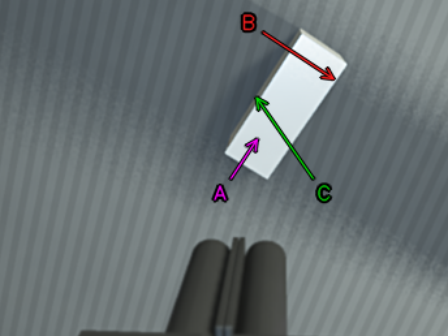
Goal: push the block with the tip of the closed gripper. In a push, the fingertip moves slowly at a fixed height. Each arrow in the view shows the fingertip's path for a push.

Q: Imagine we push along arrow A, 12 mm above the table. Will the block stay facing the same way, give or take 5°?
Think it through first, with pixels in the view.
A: The push goes from [230, 178] to [256, 139].
In the view, it goes mostly up.
The center of mass is at [284, 102].
The push's line passes through the center of mass.
Pushing up, through the center of mass, slides it with almost no turn.
Answer: Yes.
